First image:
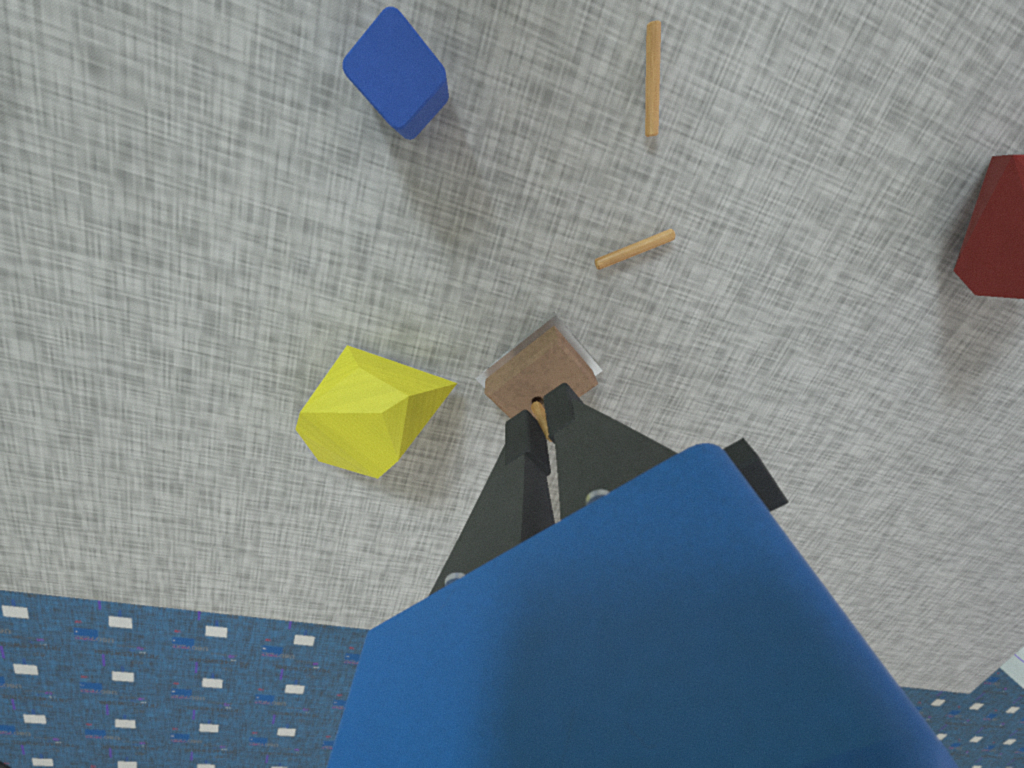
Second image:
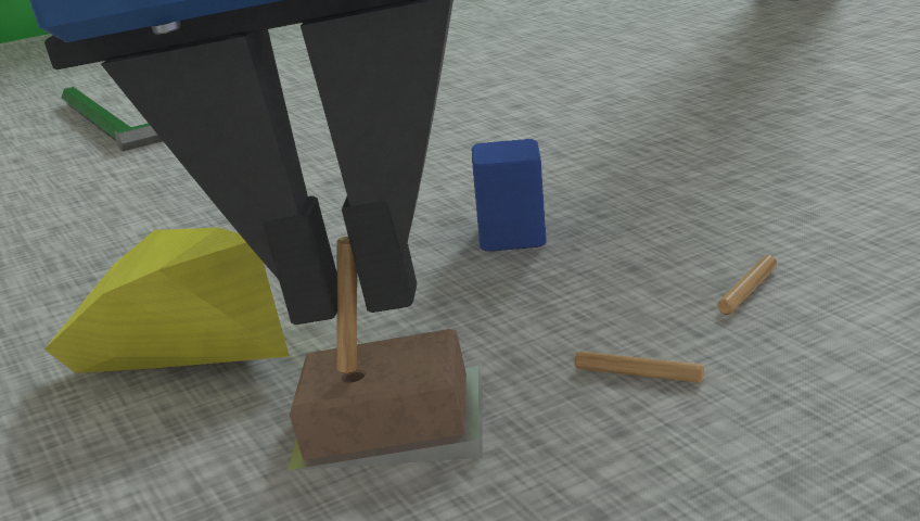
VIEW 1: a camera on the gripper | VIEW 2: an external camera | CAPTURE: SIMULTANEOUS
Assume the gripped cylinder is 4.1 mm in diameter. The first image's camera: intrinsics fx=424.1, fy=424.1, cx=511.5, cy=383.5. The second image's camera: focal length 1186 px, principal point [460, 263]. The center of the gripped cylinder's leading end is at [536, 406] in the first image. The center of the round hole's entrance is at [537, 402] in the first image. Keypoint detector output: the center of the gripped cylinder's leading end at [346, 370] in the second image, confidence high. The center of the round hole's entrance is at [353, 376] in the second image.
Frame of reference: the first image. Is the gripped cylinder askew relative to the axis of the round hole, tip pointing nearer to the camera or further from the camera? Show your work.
Tip at [536, 406]
10 mm back along its center line: [541, 415]
If it were straight, that would be at [538, 421]
The difference has a component of 5.1 px nearer to the camera
At about 2.39 px/mm, that's 5.1 / 2.39 = 2.1 mm
Its rear end leans asin(2.1 / 10) = 12° that way, so its tip points further from the camera
Answer: further
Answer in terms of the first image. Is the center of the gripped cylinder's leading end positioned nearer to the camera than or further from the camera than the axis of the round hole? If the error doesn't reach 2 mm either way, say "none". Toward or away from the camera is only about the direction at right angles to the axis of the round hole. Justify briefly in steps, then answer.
The first image: tip at [536, 406], round hole at [537, 402]
The second image: tip at [346, 370], round hole at [353, 376]
Let g be the gap along the axis, d the offset away from the first image's camera, and s the offset to the right in the first image
s ≈ -0.8 mm
In the first image it looks 1.5 mm out along the axis: 0.53 g + 0.85 d = 1.5
In the second image it looks 1.4 mm out along the axis: 0.88 g - 0.33 d - 0.33 s = 1.4
Solving: g = 1.6 mm, d = 0.8 mm
Answer: none
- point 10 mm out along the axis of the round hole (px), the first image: [540, 417]
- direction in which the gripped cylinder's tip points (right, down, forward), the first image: [-0.12, -0.26, 0.96]
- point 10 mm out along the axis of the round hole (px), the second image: [342, 334]
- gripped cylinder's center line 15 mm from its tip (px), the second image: [347, 303]
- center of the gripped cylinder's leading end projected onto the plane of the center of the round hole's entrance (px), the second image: [348, 377]
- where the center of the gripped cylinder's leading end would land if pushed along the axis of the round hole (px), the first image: [535, 404]
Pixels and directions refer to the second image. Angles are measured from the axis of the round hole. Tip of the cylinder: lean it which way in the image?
Right
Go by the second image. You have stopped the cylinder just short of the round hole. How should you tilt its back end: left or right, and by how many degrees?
Left, 14°
